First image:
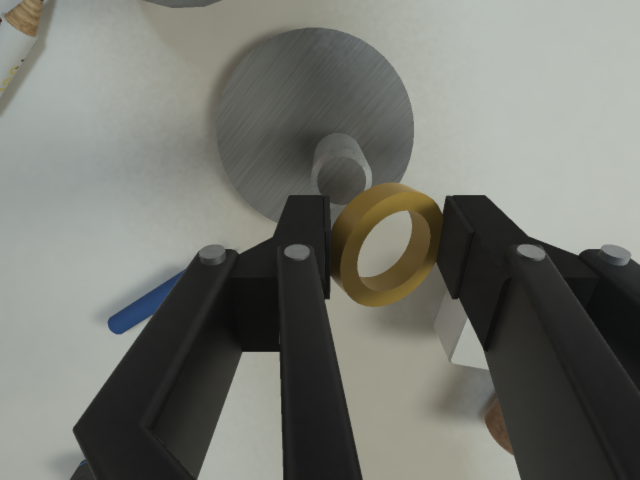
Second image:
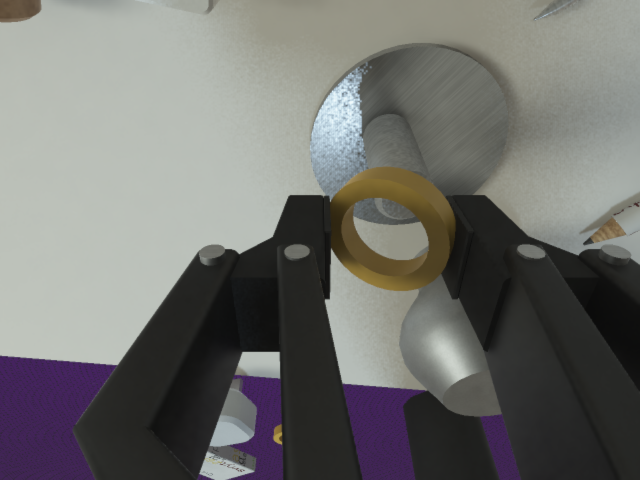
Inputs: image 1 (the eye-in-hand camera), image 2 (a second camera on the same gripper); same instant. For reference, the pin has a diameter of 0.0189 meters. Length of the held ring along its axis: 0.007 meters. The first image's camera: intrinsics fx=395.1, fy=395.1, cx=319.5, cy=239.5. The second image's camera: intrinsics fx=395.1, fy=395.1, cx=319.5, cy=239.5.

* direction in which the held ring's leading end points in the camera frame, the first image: [-0.46, -0.42, 0.78]
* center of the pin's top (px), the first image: x=341, y=181
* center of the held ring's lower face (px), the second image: x=392, y=224
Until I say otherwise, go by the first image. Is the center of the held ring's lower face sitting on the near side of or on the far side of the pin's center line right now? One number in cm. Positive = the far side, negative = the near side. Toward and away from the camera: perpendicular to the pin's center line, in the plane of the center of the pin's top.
1.2
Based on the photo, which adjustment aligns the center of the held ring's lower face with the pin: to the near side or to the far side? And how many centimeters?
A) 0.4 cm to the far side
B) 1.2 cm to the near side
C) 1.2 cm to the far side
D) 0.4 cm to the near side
B
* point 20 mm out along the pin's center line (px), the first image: x=344, y=199
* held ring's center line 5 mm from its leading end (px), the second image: x=386, y=234
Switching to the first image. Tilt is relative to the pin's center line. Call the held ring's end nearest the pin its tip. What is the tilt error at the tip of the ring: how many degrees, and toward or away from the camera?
14° toward the camera
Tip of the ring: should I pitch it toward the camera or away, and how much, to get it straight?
Away, 14°
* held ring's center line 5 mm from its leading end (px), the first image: x=389, y=248
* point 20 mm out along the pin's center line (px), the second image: x=418, y=243
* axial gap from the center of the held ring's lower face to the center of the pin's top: 2.3 cm
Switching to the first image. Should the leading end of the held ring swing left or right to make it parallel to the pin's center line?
right
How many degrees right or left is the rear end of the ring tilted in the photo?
26° right.
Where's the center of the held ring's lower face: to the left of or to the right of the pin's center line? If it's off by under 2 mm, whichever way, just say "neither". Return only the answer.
right
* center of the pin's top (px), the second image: x=405, y=199
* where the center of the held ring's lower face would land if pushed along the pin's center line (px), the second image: x=380, y=173
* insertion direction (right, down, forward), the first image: [0.01, -0.37, 0.93]
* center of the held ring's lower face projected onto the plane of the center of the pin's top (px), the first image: x=368, y=212
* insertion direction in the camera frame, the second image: [-0.01, -0.67, 0.74]
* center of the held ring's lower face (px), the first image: x=378, y=240
